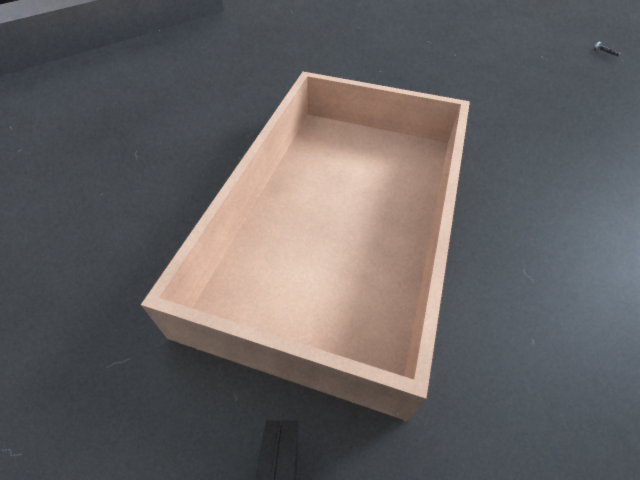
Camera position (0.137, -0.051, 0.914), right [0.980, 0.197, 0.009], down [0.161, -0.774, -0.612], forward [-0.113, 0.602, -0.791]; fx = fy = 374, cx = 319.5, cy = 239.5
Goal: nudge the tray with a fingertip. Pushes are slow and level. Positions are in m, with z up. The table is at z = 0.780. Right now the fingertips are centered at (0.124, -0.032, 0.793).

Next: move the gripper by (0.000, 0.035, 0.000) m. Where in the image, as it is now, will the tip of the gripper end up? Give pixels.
(308, 326)

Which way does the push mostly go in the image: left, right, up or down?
up

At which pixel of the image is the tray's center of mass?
(341, 209)

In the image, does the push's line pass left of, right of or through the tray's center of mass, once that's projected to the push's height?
Through it

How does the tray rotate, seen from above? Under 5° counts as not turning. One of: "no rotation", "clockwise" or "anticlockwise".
no rotation
